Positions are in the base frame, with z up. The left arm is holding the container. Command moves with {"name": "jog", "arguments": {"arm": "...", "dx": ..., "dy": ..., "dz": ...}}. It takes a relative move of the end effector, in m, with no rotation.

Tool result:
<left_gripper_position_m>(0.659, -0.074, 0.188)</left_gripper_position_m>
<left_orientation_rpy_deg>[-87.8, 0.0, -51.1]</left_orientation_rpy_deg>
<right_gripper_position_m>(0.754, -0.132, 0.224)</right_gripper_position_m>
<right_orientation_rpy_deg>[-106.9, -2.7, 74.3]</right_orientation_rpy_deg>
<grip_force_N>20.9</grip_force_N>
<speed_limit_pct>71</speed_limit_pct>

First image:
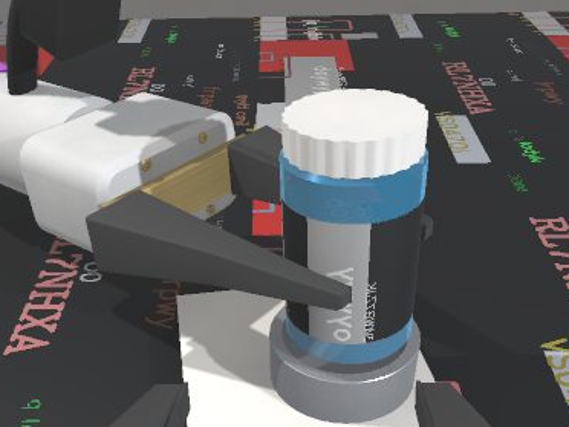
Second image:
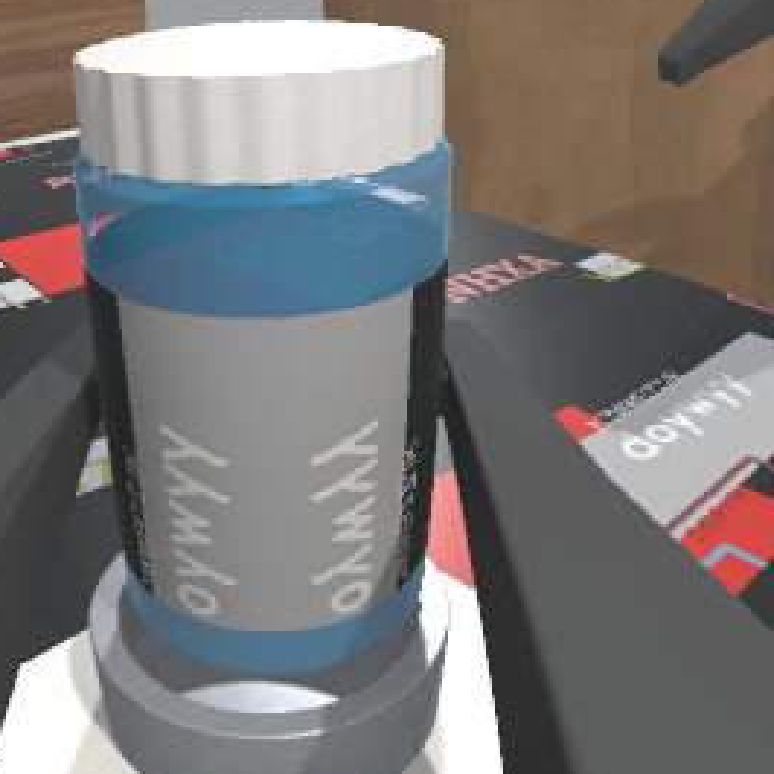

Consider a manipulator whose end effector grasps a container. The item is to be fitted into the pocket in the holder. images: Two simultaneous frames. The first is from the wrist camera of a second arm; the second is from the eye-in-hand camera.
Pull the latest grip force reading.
20.9 N

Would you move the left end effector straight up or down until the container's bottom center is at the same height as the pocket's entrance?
{"name": "jog", "arguments": {"arm": "left", "dx": 0.000, "dy": 0.000, "dz": -0.004}}
